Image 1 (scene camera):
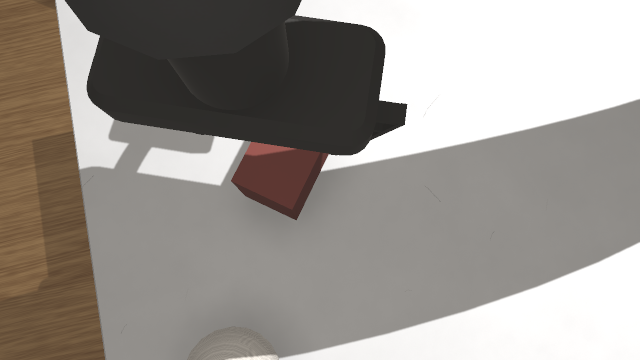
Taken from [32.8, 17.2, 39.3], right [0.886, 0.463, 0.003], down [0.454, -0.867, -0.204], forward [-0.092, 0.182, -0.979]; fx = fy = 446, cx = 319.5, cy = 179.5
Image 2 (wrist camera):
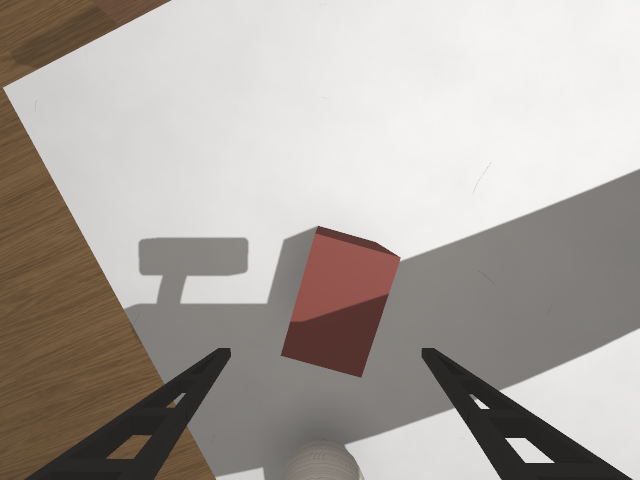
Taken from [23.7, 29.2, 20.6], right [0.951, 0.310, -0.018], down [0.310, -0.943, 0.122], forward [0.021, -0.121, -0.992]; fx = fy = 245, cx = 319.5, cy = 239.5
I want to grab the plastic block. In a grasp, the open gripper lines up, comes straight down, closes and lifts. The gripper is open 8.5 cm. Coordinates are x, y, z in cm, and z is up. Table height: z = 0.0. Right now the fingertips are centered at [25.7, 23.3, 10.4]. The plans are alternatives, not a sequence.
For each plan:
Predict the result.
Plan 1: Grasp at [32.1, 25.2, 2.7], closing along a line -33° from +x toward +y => A finger hits the plastic block on the way in.
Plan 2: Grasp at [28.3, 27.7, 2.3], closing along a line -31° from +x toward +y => It slips out as the fingers close.
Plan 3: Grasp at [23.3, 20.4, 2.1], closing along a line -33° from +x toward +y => It slips out as the fingers close.
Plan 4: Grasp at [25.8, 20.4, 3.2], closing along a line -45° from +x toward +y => It slips out of the fingers as they lift.
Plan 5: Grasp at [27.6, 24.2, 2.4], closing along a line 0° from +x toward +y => It's held firmly, and lifts cleanly.
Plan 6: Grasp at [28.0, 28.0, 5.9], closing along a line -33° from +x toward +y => It slips out as the fingers close.
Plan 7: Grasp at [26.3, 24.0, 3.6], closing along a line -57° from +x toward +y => A finger hits the plastic block on the way in.
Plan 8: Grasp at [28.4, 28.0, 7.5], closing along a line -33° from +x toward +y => The fingers miss it, and close on air.
